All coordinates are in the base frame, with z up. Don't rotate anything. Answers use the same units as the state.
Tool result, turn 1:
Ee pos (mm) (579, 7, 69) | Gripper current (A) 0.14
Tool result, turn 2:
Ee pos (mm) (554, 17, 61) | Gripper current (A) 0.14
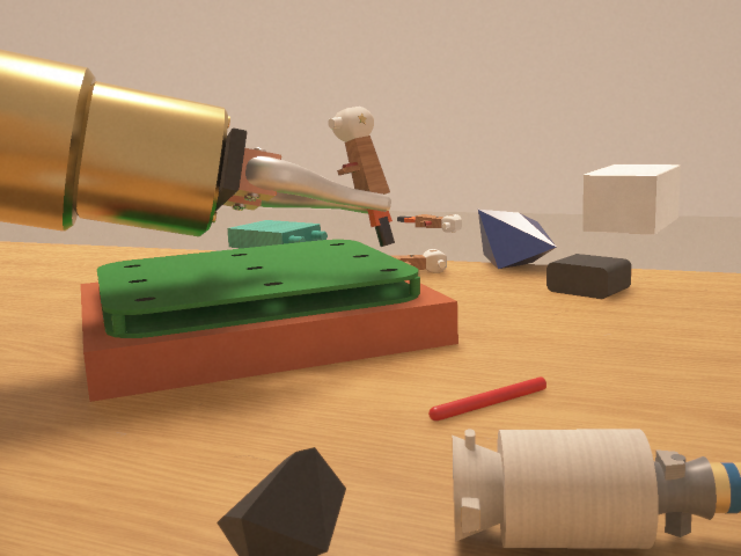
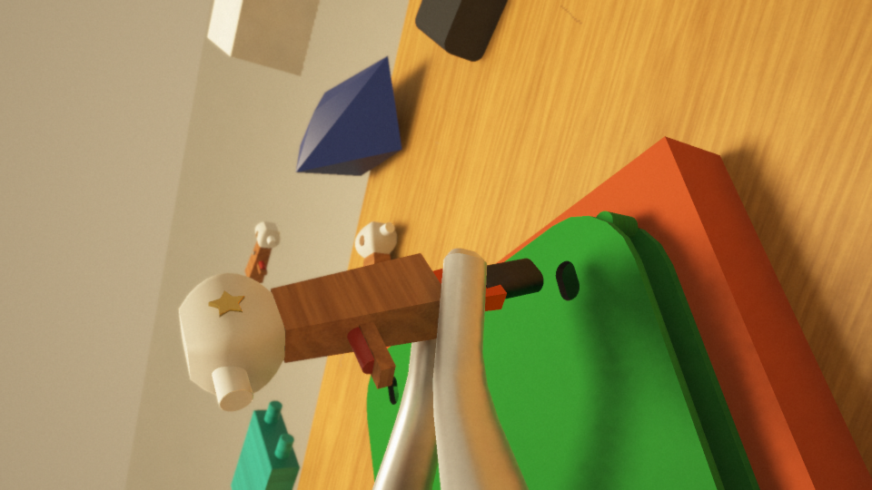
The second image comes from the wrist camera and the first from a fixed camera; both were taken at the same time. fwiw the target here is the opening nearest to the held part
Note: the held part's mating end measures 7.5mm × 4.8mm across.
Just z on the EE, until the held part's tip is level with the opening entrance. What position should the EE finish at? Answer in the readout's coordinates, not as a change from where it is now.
(554, 17, 49)

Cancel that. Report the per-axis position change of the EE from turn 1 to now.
(-25, 10, -8)
